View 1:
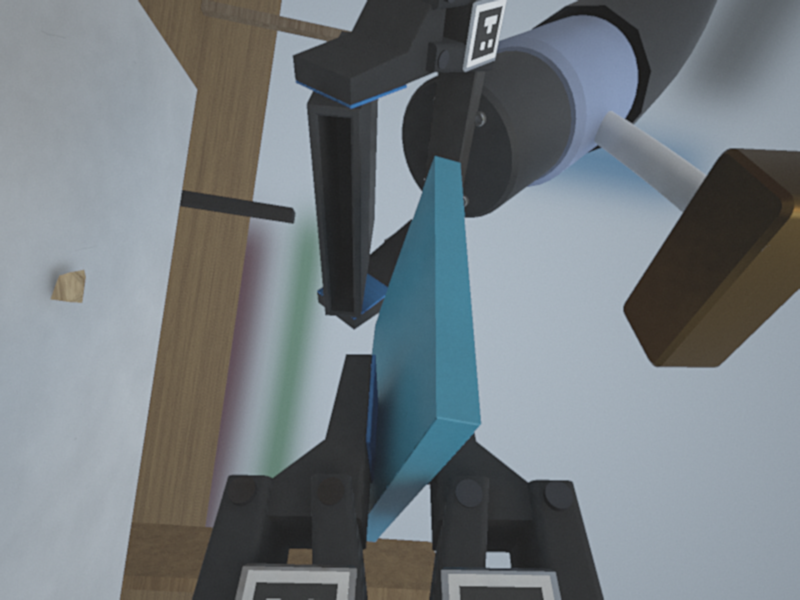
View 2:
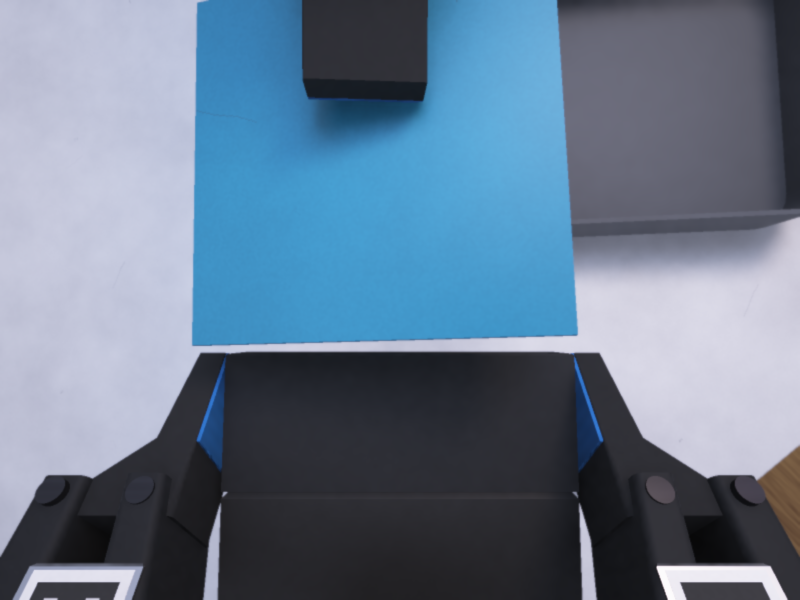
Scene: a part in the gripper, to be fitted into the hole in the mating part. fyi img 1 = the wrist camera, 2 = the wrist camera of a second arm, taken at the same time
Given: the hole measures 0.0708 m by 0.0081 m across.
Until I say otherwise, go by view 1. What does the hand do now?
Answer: Twist the part 11 deg counterclockwise, as seen from its rear end. Move the part 22.2 mm left and 3.1 mm to the near side. Then guide it straight in.
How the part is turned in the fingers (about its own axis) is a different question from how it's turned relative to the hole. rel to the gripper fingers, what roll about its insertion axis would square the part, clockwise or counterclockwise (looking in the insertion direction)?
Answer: counterclockwise
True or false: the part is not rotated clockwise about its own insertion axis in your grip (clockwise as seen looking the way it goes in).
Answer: False
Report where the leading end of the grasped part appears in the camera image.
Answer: (409, 258)
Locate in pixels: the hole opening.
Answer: (339, 234)
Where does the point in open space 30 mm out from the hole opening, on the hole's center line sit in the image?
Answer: (322, 307)
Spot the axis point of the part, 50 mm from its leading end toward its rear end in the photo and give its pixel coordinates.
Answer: (401, 406)
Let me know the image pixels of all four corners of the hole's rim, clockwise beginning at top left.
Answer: (317, 116), (350, 119), (353, 313), (331, 312)
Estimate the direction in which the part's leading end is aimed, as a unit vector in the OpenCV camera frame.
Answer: [0.05, -0.74, 0.67]
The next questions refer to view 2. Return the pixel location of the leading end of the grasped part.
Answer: (373, 341)
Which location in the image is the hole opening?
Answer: (400, 352)
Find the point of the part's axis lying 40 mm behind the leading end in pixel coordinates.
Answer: (368, 130)
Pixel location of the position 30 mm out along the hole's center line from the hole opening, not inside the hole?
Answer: (400, 225)
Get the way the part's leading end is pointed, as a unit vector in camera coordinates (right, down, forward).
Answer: [0.03, 1.00, -0.09]
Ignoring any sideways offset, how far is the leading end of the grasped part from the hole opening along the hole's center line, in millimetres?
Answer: 2.9 mm
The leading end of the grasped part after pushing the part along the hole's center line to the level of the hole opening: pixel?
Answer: (373, 357)
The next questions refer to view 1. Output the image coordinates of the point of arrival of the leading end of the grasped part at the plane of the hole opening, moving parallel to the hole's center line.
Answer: (409, 252)
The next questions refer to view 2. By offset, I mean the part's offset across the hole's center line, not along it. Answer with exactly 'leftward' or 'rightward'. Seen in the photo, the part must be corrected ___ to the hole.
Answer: rightward
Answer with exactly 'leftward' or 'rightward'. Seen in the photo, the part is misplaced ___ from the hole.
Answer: leftward
